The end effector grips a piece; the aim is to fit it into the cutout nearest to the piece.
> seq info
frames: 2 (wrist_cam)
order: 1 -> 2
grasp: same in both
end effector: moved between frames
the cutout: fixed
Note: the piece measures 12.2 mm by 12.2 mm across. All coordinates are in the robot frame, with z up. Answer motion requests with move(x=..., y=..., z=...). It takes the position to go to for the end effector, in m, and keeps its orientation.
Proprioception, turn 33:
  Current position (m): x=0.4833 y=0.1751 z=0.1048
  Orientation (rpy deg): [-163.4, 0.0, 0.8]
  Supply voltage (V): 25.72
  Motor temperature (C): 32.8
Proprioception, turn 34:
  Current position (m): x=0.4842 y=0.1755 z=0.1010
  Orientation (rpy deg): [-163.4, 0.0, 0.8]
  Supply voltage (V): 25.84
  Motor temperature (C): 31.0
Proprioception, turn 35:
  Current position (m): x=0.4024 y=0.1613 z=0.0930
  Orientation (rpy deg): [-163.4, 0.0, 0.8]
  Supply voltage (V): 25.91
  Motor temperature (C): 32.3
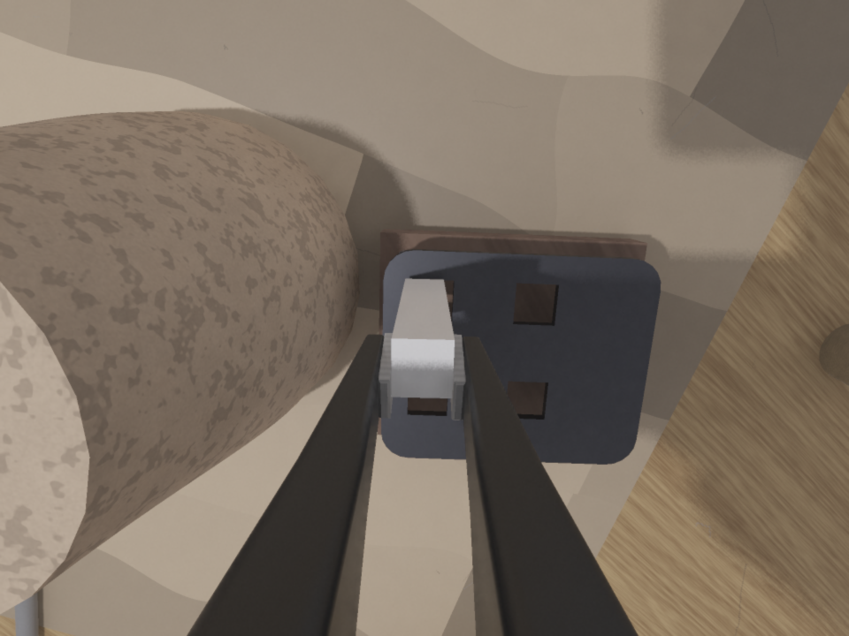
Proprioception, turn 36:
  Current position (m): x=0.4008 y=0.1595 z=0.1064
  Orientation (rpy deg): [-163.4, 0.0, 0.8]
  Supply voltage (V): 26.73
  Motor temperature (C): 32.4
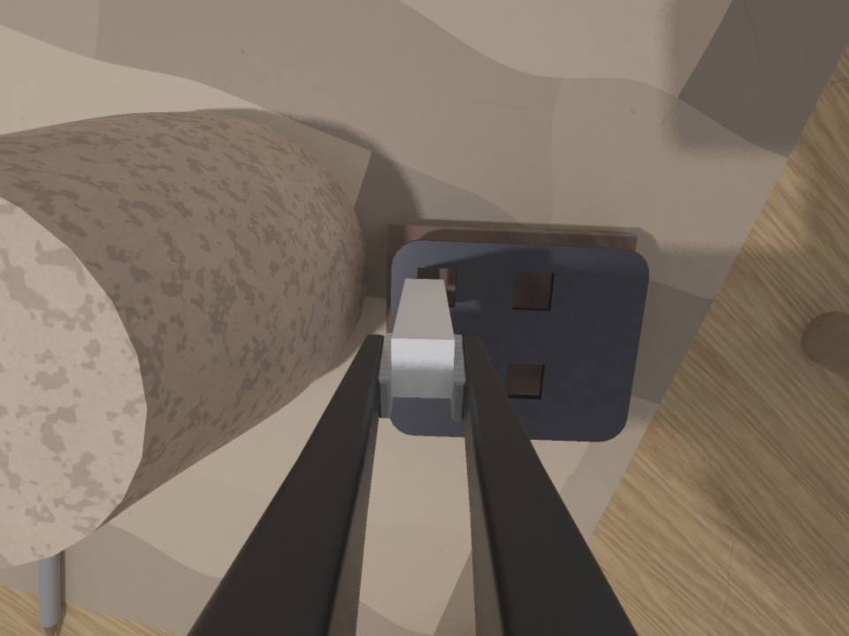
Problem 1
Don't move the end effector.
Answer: move(x=0.4008, y=0.1595, z=0.1064)
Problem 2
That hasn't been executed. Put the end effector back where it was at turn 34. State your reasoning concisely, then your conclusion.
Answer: Now at x=0.4008 y=0.1595 z=0.1064
Move by x=0.0834 y=0.0160 z=-0.0054
x: 0.4008 + 0.0834 = 0.4842
y: 0.1595 + 0.0160 = 0.1755
z: 0.1064 - 0.0054 = 0.1010
=> move(x=0.4842, y=0.1755, z=0.1010)
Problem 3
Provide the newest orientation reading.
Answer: [-163.4, 0.0, 0.8]
